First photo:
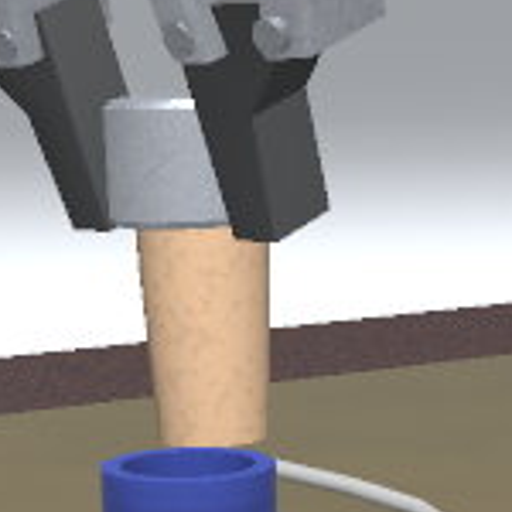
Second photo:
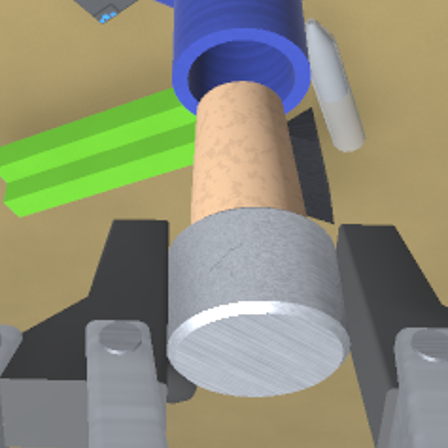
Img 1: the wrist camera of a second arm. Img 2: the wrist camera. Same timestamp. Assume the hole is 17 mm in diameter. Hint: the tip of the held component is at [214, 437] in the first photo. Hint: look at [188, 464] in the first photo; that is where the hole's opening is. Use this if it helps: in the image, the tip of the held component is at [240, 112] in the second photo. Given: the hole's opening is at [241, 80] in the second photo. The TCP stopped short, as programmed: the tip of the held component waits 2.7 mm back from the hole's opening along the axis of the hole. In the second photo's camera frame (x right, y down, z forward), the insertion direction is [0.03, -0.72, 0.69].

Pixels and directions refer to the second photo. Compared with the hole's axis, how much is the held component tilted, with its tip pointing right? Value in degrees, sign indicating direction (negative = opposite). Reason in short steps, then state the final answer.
Tip at [240, 112]
30 mm back along its center line: [251, 269]
If it were straight, that would be at [247, 271]
The difference has a component of 4.9 px right
At about 7.39 px/mm, that's 4.9 / 7.39 = 0.7 mm
Its back end leans asin(0.7 / 30) = 1° that way, so its tip points left
Final answer: -1
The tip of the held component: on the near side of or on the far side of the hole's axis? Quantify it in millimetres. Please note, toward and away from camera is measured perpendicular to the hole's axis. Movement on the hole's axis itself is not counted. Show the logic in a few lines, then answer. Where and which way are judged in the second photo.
The second photo: tip at [240, 112], hole at [241, 80]
The first photo: tip at [214, 437], hole at [188, 464]
Let g be the gap along the axis, d the offset away from the second photo's camera, and s the offset to the right in the second photo
s ≈ -0.4 mm
In the second photo it looks 5.2 mm out along the axis: 0.7 g + 0.71 d = 5.2
In the first photo it looks 3.3 mm out along the axis: 0.98 g + 0.14 d + 0.13 s = 3.3
Solving: g = 2.8 mm, d = 4.6 mm
Final answer: far side, 4.6 mm
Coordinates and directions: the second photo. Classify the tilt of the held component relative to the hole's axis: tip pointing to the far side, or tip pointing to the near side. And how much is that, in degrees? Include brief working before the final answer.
Tip at [240, 112]
30 mm back along its center line: [251, 269]
If it were straight, that would be at [247, 271]
The difference has a component of 2.0 px to the near side
At about 4.08 px/mm, that's 2.0 / 4.08 = 0.5 mm
Its back end leans asin(0.5 / 30) = 1° that way, so its tip points to the far side
Final answer: far side, 1 deg
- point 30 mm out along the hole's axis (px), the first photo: [180, 224]
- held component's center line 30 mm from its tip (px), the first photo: [200, 200]
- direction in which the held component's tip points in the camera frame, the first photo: [0.06, 1.00, 0.07]
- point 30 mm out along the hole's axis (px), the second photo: [248, 235]
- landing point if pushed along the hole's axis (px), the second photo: [239, 100]
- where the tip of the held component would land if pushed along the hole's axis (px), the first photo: [215, 458]
